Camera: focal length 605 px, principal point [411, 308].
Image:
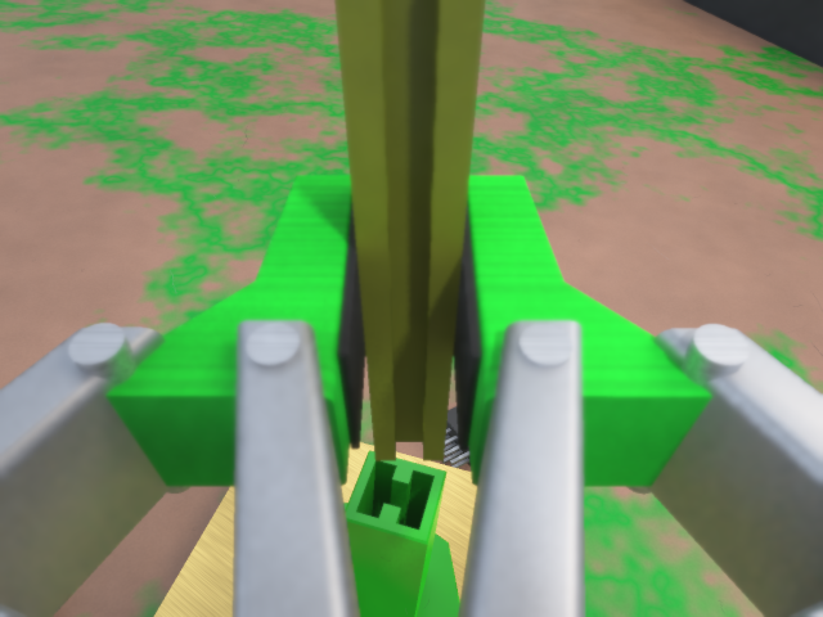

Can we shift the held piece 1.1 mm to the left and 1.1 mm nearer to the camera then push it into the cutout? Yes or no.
No. That move goes the wrong way. Tilt the held piece's back end 3° to the right and 9° further from the camera, pivoting on its bottom. Roll it 15° clockwise, as seen from its back end. Shift the held piece 1.1 mm to the left and 1.1 mm further from the camera. Then push it straight in.
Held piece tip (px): [409, 430]
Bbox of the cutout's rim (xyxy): [356, 461, 434, 528]
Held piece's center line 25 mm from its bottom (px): [409, 338]
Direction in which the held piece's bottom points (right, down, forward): [0.00, 0.66, 0.75]
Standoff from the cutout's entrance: 20.6 mm
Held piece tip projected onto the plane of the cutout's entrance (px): [401, 498]
